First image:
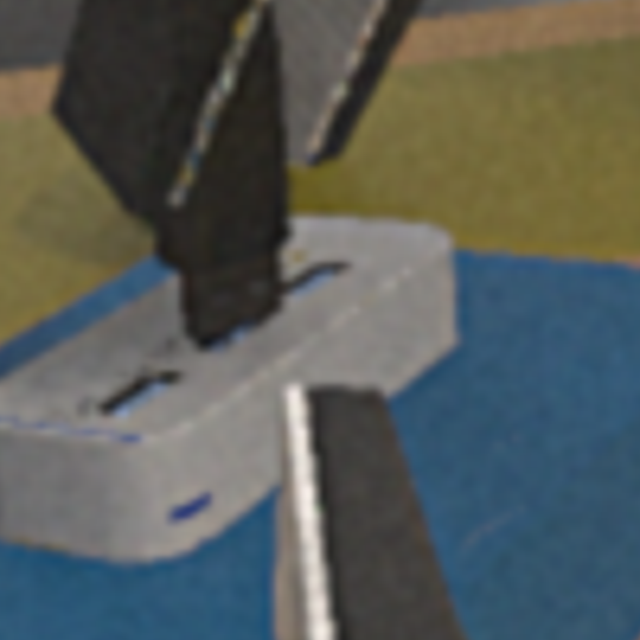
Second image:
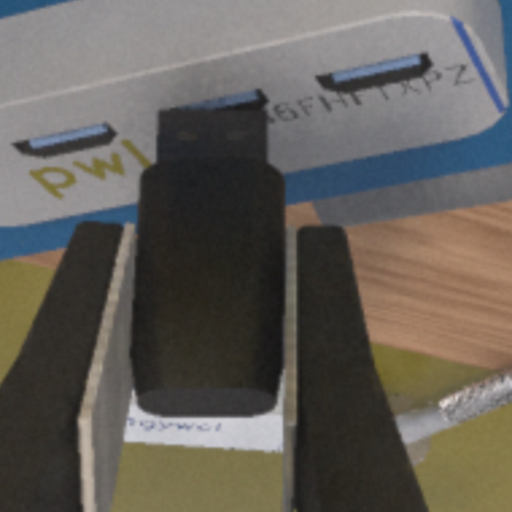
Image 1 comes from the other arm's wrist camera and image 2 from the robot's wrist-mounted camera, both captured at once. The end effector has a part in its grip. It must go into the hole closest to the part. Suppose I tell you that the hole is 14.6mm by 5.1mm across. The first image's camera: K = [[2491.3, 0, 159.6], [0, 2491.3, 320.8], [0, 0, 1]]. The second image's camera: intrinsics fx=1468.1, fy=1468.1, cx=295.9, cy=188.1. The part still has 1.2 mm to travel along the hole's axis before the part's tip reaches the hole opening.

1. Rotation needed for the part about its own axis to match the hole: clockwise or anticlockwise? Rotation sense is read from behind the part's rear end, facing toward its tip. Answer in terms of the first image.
Anticlockwise

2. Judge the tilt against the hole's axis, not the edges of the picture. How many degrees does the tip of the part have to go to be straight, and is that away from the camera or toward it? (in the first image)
2°, toward the camera

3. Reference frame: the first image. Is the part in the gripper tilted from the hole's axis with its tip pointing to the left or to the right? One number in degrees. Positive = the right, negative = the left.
0

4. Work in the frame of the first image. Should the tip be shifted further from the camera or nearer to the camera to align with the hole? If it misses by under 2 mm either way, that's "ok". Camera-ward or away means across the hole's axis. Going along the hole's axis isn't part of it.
ok

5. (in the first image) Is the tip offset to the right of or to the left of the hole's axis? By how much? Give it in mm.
Right, 0.1 mm
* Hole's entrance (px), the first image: [230, 332]
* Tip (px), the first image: [230, 322]
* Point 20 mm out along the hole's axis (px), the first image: [217, 173]
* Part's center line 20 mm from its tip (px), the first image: [218, 164]
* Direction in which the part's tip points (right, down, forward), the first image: [0.08, 0.93, 0.35]
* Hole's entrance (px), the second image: [216, 110]
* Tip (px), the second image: [213, 118]
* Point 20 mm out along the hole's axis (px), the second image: [210, 247]
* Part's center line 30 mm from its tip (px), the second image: [208, 328]
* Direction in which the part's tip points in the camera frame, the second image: [-0.01, -0.85, 0.52]
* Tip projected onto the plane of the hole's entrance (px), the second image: [214, 110]
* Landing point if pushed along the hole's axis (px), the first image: [231, 331]
